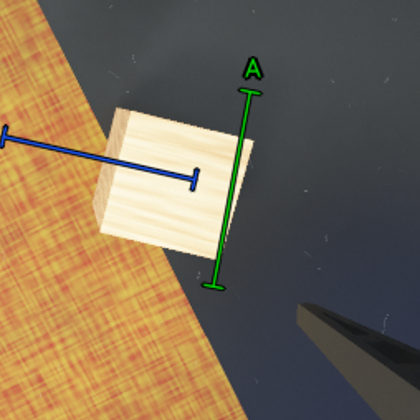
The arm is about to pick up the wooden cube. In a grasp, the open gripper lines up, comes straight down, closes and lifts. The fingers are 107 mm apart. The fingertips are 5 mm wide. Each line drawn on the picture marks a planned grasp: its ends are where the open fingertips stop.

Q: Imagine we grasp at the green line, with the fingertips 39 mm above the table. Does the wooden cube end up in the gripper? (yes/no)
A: no
